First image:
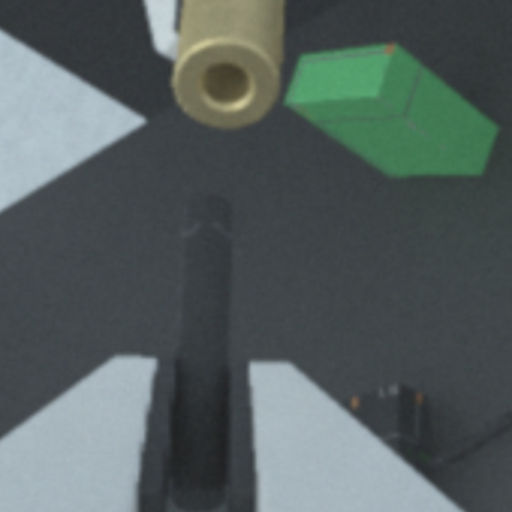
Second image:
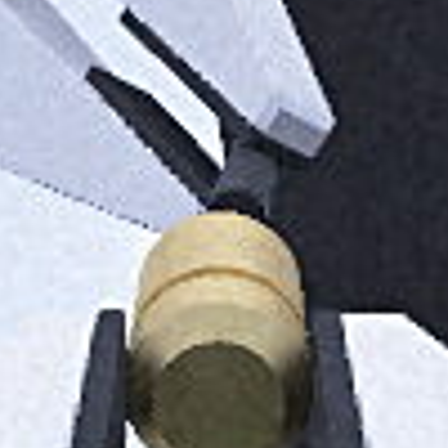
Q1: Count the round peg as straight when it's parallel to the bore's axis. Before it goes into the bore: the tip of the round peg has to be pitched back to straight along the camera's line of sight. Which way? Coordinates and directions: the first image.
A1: Away from the lens
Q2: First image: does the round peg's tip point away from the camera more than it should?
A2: no
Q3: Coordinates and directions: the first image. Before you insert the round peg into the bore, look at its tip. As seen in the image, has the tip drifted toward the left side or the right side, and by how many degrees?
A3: The left side, 2 degrees
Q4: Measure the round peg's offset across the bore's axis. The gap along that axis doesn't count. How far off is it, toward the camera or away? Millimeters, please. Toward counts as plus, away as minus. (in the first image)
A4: -1 mm
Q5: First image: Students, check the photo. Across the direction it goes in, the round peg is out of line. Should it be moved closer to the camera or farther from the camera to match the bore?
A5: Closer
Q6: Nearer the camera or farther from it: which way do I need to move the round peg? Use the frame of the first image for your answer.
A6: Nearer the camera.
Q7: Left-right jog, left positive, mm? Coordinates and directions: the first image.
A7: -1 mm
